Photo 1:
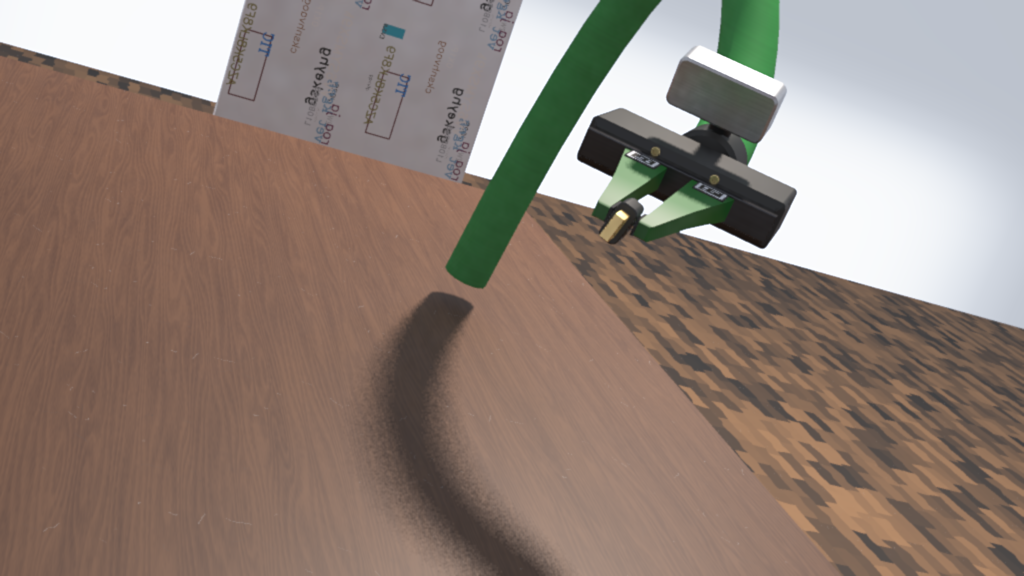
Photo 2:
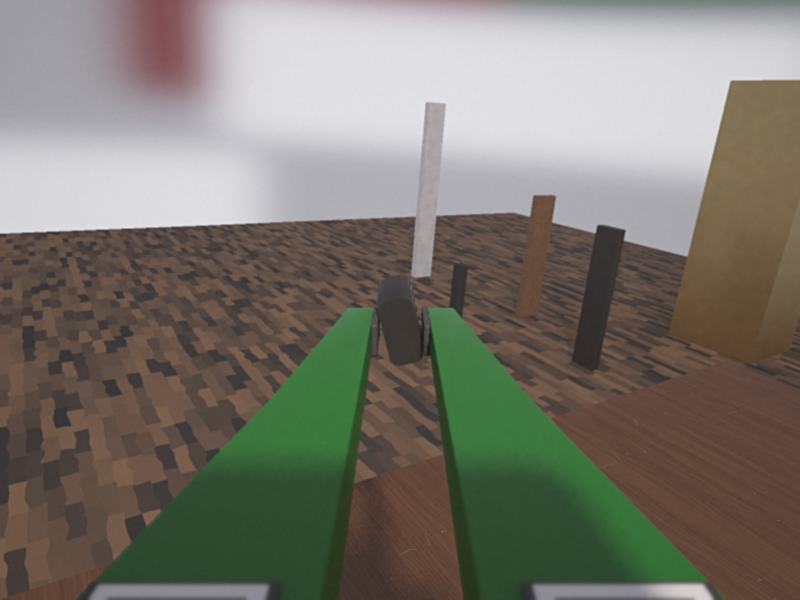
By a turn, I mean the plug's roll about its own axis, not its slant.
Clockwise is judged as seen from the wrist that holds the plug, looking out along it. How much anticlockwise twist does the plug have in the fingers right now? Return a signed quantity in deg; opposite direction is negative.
13
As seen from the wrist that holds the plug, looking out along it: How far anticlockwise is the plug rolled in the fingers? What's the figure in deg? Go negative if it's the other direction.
13
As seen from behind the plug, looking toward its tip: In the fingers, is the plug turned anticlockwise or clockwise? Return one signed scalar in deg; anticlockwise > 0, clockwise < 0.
13
